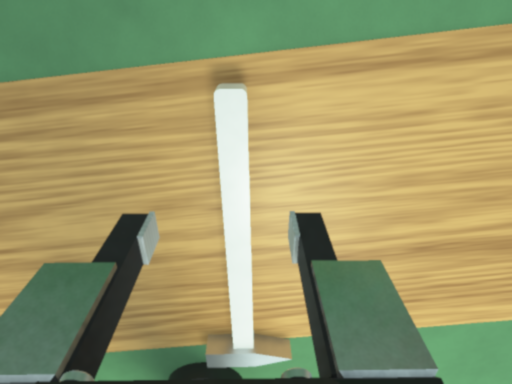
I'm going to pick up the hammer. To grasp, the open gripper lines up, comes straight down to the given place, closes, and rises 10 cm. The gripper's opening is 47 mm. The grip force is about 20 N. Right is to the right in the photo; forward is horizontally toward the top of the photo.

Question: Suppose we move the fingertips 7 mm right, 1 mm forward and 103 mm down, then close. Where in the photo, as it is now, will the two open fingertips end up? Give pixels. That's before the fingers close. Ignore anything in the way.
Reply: [209, 128] and [282, 128]

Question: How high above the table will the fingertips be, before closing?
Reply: 9 mm

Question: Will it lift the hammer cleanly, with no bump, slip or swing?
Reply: No.
